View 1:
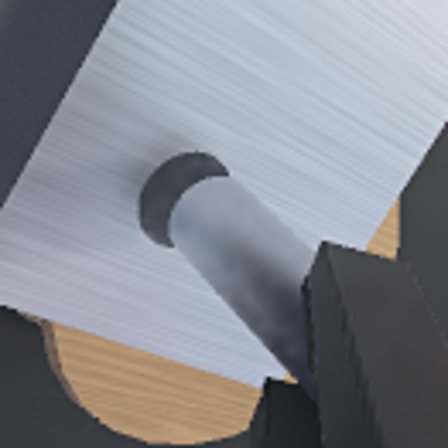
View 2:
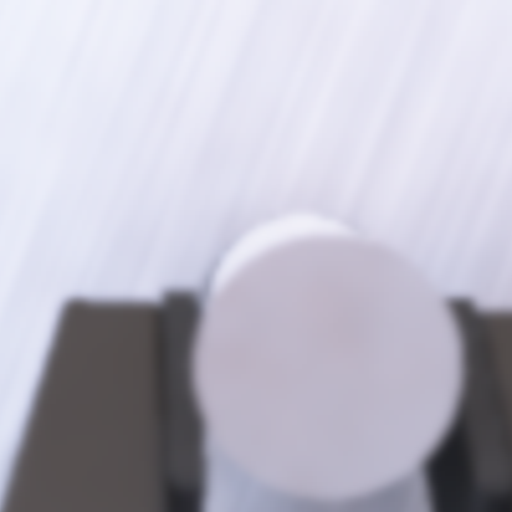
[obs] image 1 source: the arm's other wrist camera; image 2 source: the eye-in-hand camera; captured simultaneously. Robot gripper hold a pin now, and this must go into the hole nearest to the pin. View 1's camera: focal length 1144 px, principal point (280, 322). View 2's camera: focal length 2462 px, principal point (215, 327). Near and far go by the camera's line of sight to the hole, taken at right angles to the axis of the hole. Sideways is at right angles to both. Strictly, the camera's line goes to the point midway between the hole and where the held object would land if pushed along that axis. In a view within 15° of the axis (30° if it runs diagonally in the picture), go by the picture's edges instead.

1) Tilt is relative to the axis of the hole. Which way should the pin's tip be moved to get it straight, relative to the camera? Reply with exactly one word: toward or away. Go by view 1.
away
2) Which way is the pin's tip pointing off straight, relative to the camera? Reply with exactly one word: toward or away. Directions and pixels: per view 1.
toward
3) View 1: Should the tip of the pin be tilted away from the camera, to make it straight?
Yes
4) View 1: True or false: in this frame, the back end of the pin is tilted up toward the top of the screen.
False
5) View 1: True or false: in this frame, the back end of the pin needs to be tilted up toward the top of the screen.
True
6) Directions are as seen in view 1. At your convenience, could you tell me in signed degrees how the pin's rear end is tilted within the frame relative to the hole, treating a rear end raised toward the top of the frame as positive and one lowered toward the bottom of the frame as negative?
-3°
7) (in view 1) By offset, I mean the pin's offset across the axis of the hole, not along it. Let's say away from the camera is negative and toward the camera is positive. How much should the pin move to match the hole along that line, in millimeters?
+0.9 mm
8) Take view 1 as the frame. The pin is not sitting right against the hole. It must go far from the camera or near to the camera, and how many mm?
Near to the camera, by 0.9 mm.
